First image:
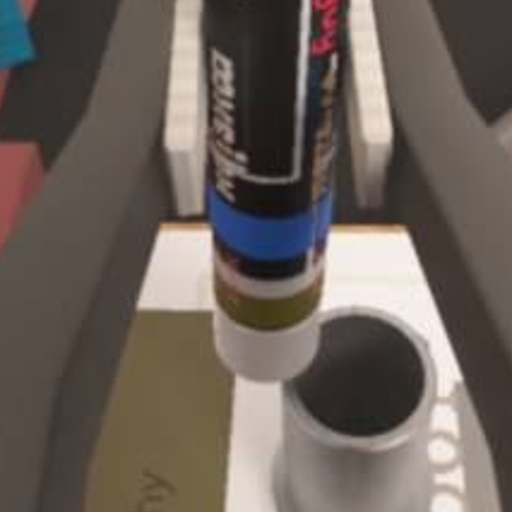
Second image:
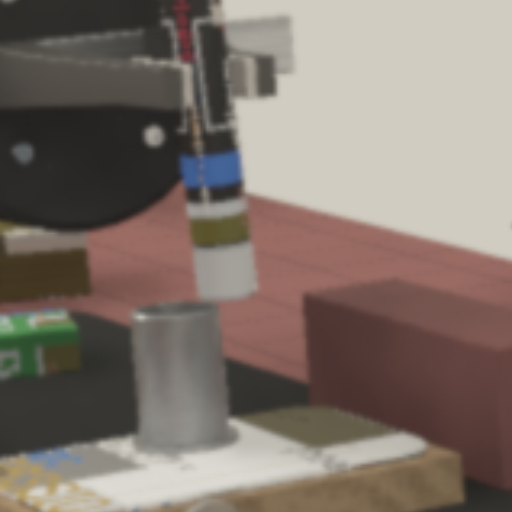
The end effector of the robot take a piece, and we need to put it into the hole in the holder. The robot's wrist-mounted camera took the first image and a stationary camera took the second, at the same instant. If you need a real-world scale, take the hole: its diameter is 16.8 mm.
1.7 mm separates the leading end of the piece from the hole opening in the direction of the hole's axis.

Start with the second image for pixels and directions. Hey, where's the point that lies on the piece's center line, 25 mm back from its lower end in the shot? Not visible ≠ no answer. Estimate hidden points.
(214, 187)
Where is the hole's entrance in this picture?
(174, 308)
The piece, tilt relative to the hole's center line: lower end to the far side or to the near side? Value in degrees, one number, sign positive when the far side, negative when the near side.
1.3
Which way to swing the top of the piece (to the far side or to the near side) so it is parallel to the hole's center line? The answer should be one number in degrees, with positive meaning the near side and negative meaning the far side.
-1.3
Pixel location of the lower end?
(228, 295)
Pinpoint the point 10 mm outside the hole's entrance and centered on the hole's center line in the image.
(171, 265)
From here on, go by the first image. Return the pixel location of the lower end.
(266, 339)
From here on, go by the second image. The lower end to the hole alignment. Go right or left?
left
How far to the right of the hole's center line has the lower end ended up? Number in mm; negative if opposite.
12
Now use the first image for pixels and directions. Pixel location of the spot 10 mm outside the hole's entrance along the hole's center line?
(361, 329)
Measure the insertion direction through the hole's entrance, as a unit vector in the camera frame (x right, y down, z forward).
[0.02, 0.75, 0.66]
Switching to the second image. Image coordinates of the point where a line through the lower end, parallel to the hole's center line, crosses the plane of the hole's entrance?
(229, 303)
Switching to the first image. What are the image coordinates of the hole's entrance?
(358, 372)
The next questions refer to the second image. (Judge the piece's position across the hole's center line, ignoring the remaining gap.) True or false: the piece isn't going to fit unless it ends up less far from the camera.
True
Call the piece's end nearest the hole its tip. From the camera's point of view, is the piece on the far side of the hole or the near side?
The far side
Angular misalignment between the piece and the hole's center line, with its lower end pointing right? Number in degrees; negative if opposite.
2.4
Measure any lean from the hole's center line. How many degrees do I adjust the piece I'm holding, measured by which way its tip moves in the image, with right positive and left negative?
-2.4°
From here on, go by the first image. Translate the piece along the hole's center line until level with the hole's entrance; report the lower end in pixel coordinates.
(267, 346)
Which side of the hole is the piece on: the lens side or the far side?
the far side
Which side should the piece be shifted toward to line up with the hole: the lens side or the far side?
the lens side
